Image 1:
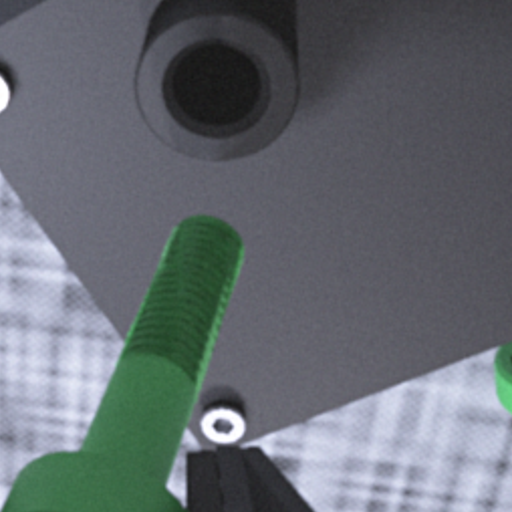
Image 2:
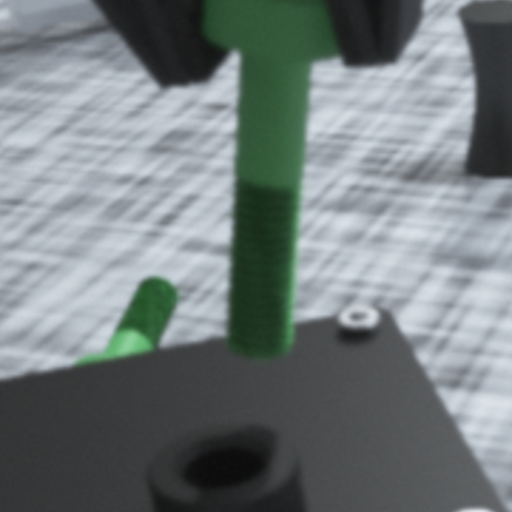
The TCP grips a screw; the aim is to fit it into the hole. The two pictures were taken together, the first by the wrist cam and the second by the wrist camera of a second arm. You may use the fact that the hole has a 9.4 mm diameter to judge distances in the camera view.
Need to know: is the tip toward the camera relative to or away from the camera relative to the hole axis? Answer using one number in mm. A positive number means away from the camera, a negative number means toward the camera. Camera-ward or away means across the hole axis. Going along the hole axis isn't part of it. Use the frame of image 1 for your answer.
14.4
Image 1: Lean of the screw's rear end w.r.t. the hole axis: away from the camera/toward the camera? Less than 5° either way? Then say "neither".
Away
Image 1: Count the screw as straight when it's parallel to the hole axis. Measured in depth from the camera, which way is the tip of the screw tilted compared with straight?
Toward the camera
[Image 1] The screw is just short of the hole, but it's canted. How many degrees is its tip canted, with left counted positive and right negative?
-10°
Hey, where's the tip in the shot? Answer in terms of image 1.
(208, 243)
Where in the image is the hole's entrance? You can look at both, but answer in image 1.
(216, 89)
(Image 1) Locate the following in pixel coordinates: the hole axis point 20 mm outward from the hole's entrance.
(205, 184)
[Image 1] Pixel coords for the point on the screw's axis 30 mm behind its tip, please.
(124, 464)
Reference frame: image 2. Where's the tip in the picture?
(257, 345)
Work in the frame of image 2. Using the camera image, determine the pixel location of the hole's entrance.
(222, 461)
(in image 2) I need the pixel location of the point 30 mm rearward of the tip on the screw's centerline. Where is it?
(274, 92)
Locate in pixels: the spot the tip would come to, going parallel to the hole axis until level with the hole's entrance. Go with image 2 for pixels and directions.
(266, 397)
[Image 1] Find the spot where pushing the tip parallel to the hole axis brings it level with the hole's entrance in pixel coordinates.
(211, 209)
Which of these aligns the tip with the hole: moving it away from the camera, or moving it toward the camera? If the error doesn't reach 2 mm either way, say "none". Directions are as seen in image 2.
Toward
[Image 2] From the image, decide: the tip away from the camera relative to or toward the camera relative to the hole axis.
Away
